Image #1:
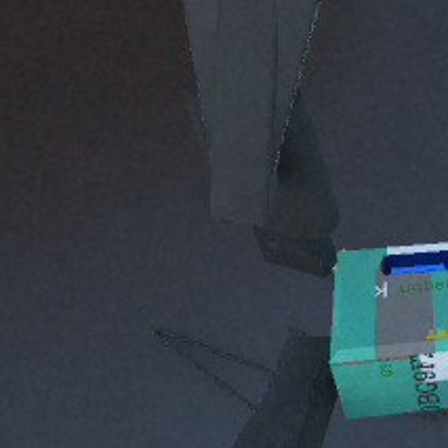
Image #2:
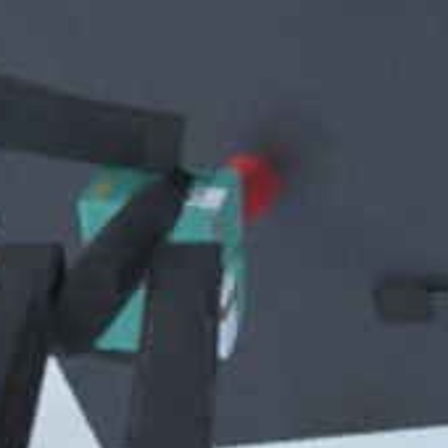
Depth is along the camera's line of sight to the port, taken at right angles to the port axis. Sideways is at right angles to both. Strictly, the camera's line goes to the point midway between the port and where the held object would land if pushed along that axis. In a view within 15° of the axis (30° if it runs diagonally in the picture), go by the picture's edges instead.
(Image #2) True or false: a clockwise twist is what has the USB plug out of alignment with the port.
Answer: True
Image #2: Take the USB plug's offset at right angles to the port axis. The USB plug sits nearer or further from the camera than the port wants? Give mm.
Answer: Nearer, 16.9 mm.
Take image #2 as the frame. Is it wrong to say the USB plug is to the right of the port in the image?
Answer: Yes
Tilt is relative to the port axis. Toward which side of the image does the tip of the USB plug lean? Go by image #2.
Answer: Right
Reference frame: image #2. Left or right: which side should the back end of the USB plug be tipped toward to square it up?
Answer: Right
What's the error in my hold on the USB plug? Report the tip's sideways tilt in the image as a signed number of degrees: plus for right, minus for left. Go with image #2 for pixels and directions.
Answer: 4°
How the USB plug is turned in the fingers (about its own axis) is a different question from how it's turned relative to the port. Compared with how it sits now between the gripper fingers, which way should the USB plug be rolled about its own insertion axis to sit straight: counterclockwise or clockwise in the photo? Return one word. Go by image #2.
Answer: counterclockwise
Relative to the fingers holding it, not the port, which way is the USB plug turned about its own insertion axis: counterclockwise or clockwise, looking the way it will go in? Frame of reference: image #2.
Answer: Clockwise
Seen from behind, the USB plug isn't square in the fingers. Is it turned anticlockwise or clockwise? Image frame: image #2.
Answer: clockwise
